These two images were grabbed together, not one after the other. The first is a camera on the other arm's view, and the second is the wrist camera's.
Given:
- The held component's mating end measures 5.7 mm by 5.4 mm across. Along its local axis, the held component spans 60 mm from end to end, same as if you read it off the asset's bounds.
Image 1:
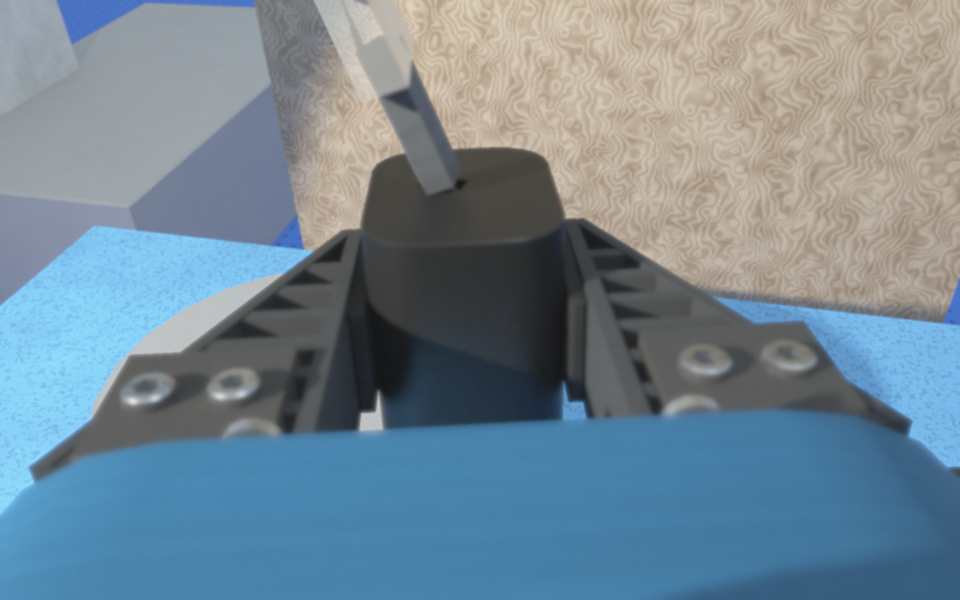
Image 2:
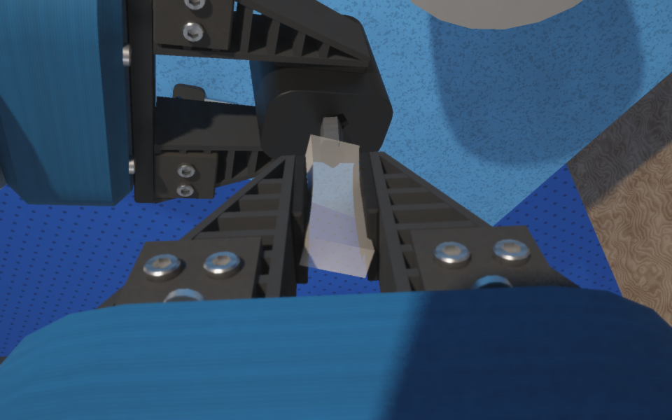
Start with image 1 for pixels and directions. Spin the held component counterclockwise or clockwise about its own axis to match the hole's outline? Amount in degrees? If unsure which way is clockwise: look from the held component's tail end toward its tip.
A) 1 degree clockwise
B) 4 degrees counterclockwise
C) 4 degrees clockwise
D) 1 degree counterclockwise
B
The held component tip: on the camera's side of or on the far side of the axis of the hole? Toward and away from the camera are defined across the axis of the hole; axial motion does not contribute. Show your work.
Image 1: tip at [441, 180], hole at [442, 184]
Image 2: tip at [331, 125], hole at [336, 123]
Let g be the gap along the axis, d the offset away from image 1's camera, and s the offset to the right in image 1
s ≈ -0.2 mm
In image 1 it looks 0.5 mm out along the axis: 0.94 g + 0.35 d = 0.5
In image 2 it looks -1.4 mm across the axis (right is positive): 0.92 d - 0.38 s = -1.4
Solving: g = 1.1 mm, d = -1.6 mm
Answer: camera's side
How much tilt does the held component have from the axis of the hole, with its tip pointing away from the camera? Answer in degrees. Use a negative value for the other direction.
13
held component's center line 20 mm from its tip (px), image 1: [373, 40]
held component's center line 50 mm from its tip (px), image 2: [335, 226]
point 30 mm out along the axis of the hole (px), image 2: [359, 212]
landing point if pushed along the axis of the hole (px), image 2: [330, 122]
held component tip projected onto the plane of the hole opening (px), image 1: [441, 189]
